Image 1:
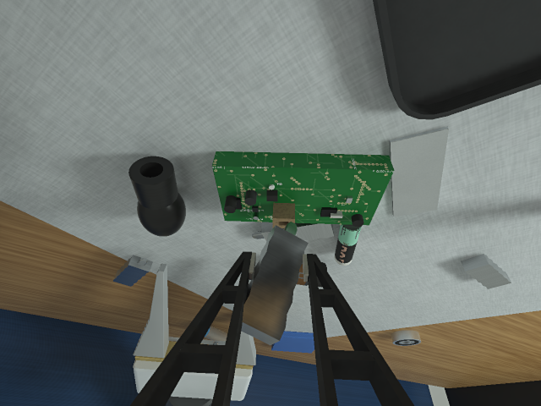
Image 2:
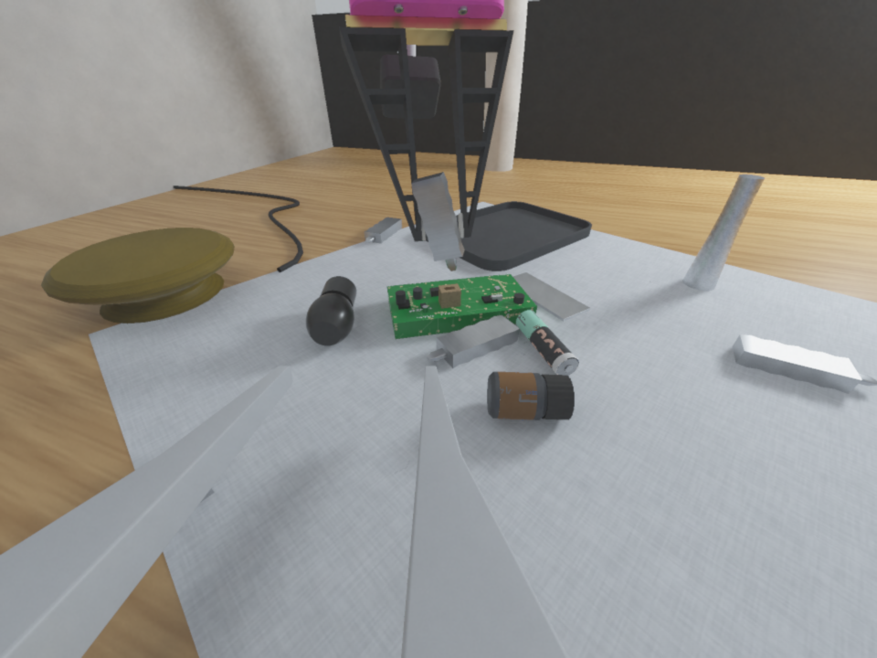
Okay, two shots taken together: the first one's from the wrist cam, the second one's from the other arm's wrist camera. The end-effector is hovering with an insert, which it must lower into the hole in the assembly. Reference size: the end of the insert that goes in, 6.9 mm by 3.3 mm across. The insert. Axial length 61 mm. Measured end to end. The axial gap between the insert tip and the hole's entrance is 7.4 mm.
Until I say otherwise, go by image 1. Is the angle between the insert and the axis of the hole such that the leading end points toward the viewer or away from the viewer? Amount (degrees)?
6° away

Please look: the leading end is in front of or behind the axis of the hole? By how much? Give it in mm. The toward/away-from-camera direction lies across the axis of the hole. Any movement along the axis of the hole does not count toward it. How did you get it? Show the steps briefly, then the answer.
Image 1: leading end at (292,223), hole at (283,223)
Image 2: leading end at (453,270), hole at (449,288)
Let g be the gap along the axis, d the offset away from image 1's camera, and s the offset to the right in image 1
s ≈ 5.3 mm
In image 1 it looks -0.1 mm out along the axis: 0.81 g + 0.59 d - 0.01 s = -0.1
In image 2 it looks 12.0 mm out along the axis: 0.87 g - 0.47 d + 0.13 s = 12.0
Solving: g = 7.4 mm, d = -10.3 mm
=> 10.3 mm in front
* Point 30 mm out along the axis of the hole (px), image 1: (282,269)
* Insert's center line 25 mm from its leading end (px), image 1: (280,260)
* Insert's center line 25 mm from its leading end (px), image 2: (443,235)
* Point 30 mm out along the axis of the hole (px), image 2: (450,245)
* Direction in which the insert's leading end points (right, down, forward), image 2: [0.27, 0.80, 0.54]
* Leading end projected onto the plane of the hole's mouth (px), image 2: (453,280)
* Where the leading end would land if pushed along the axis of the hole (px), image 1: (292,213)
